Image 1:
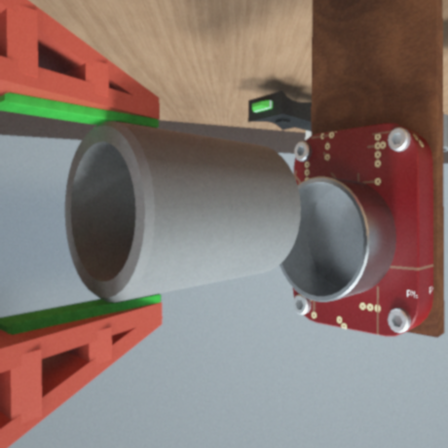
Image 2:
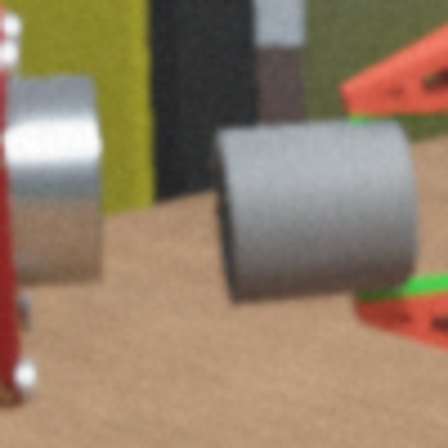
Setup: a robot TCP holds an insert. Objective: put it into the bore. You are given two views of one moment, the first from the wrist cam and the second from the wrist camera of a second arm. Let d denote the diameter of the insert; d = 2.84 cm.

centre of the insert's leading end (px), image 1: (253, 209)
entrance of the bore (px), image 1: (317, 238)
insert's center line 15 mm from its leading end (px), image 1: (187, 210)
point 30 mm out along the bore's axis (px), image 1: (213, 246)
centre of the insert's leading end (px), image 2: (224, 219)
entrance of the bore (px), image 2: (96, 180)
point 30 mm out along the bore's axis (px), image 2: (282, 170)
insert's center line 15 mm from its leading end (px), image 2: (315, 210)
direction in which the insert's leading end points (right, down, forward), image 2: [-0.99, 0.07, -0.11]
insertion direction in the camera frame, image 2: [-0.99, 0.04, -0.13]
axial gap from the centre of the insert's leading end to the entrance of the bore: 2.04 cm
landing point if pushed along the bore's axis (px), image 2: (98, 226)
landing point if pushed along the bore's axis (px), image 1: (316, 210)
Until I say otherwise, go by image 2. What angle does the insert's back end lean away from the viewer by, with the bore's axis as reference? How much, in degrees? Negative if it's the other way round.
-1.0
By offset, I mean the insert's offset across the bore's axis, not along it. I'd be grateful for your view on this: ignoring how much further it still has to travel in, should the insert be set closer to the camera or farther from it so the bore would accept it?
closer
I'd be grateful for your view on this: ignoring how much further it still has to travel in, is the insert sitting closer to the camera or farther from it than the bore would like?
farther
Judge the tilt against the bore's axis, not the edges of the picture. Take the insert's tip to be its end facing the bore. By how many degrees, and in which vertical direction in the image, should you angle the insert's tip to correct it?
1.7° up
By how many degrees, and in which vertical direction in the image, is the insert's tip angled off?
1.7° down
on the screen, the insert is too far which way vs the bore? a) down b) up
a
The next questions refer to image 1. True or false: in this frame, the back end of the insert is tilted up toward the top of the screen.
False
